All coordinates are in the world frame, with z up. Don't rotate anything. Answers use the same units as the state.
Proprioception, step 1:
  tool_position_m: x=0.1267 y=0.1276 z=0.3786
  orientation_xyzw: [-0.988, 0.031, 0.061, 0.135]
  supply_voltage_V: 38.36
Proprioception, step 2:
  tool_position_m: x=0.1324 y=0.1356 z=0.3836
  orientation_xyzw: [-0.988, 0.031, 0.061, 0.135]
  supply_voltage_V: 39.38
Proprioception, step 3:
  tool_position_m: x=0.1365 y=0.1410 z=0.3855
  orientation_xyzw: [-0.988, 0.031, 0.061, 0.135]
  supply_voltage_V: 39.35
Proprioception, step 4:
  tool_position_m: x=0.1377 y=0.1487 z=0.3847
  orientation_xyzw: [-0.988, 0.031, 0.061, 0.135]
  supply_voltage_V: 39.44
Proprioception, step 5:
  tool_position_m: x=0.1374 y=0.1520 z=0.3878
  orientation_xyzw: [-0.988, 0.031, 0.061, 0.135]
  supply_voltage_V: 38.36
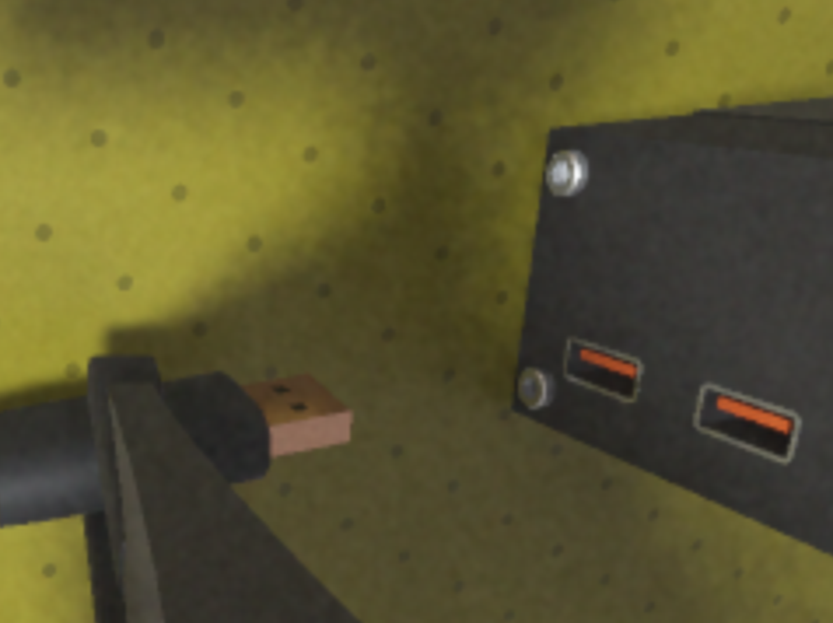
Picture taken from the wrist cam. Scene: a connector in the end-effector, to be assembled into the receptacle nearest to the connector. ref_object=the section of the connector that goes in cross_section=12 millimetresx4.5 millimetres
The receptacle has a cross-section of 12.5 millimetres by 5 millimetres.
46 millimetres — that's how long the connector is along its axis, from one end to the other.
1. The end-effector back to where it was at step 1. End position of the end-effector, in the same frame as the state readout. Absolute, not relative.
x=0.1267 y=0.1276 z=0.3786
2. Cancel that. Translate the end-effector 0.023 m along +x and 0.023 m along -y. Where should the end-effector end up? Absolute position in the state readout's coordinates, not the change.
x=0.1604 y=0.1290 z=0.3878
